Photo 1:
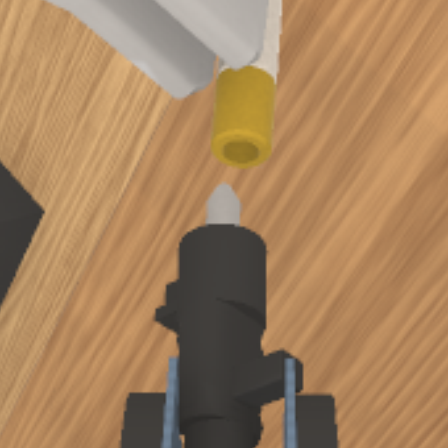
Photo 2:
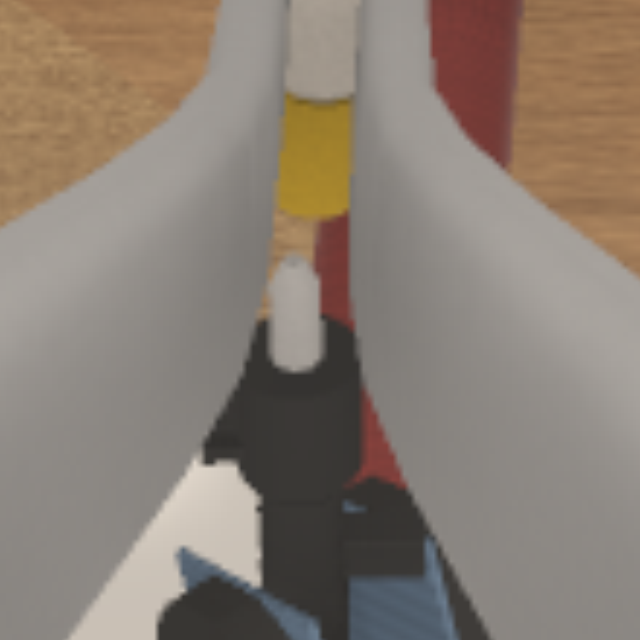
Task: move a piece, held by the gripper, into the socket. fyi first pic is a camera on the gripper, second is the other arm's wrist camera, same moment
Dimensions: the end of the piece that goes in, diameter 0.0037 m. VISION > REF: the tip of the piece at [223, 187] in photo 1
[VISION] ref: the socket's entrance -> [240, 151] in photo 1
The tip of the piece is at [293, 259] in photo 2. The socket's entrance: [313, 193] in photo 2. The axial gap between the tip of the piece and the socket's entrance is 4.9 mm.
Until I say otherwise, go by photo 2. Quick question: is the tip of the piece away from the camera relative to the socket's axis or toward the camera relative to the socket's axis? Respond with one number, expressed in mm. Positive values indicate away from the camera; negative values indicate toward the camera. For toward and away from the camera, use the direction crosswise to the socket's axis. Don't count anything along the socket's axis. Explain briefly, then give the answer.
Photo 2: tip at [293, 259], socket at [313, 193]
Photo 1: tip at [223, 187], socket at [240, 151]
Let g be the gap along the axis, d the offset away from photo 2's camera, and s the offset to the right in photo 2
s ≈ -1.1 mm
In photo 2 it looks 4.6 mm out along the axis: 0.83 g - 0.56 d = 4.6
In photo 1 it looks 4.0 mm out along the axis: 0.81 g + 0.43 d - 0.4 s = 4.0
Solving: g = 4.9 mm, d = -1.0 mm
Final answer: -1.0
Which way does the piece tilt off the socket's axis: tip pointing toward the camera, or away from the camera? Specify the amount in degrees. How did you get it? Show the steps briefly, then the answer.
Tip at [293, 259]
30 mm back along its center line: [304, 585]
If it were straight, that would be at [276, 585]
The difference has a component of 0.2 px away from the camera
At about 10.52 px/mm, that's 0.2 / 10.52 = 0.0 mm
Its back end leans asin(0.0 / 30) = 0° that way
Final answer: 0 degrees
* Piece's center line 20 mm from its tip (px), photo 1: [220, 345]
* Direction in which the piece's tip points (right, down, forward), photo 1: [0.00, -0.91, 0.42]
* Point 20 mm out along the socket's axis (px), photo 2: [300, 421]
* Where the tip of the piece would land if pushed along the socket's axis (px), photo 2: [297, 201]
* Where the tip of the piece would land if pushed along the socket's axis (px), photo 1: [227, 150]
